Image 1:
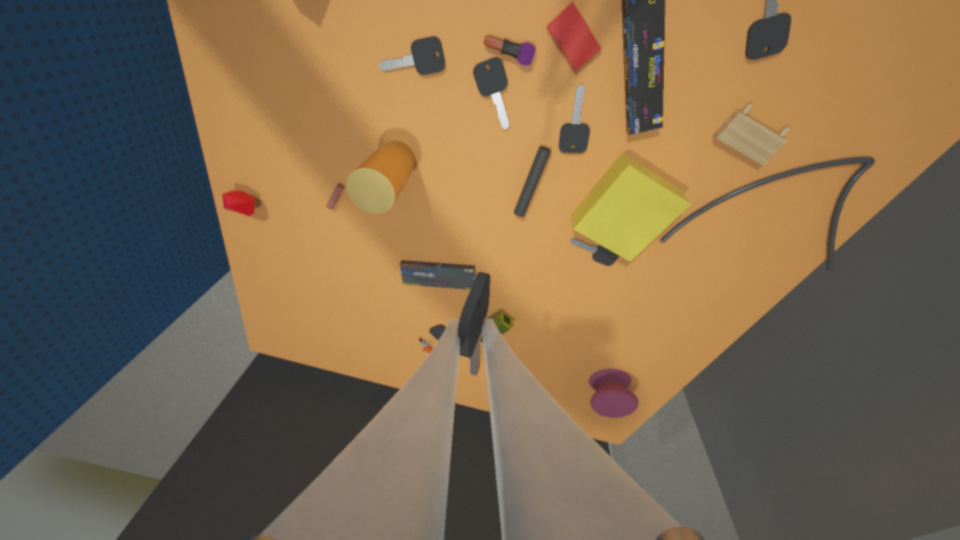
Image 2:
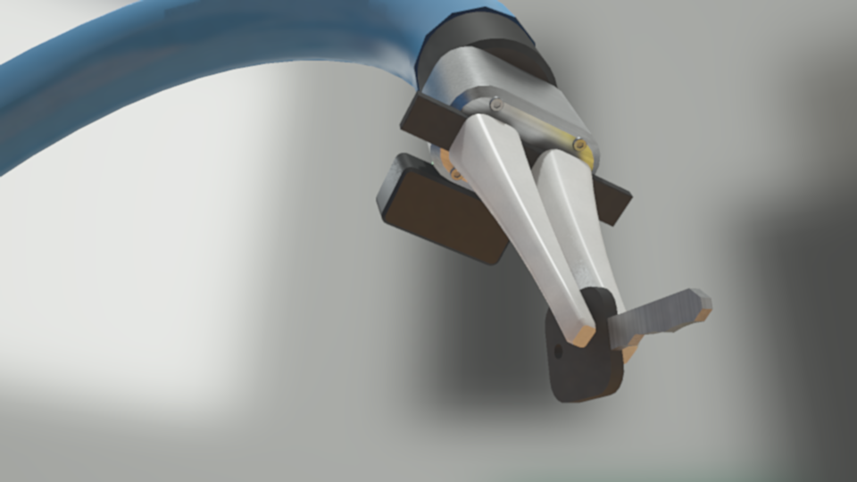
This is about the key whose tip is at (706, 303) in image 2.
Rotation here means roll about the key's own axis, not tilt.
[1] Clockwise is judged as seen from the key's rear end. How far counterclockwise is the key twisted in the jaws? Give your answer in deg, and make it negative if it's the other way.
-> -18
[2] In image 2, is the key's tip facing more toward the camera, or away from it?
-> Toward
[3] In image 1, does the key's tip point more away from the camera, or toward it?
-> Away
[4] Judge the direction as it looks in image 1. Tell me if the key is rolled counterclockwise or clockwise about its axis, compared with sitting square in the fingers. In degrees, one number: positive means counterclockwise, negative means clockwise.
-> -18
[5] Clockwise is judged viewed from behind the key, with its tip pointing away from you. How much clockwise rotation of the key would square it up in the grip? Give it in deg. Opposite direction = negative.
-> -18
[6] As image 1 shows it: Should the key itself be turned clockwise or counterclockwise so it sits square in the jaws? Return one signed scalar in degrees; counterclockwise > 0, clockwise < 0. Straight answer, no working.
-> 18
